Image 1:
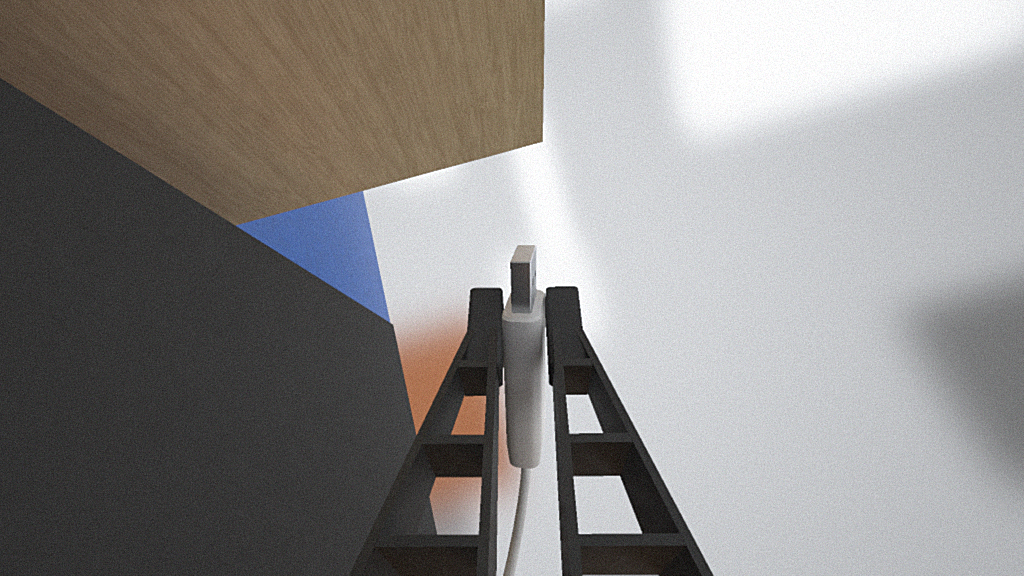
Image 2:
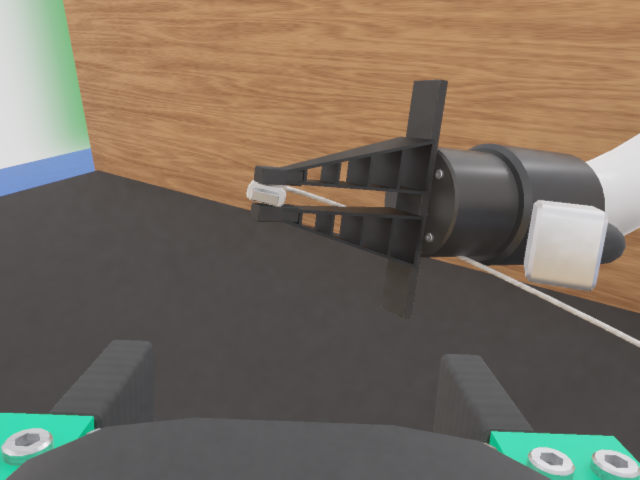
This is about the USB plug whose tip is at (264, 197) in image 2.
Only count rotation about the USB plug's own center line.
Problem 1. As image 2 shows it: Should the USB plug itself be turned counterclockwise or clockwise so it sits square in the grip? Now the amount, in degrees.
Counterclockwise, 7.1°
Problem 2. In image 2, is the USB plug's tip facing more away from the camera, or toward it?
Toward
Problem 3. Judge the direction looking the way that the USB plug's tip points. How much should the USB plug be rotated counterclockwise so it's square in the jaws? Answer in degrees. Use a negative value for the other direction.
-7.1
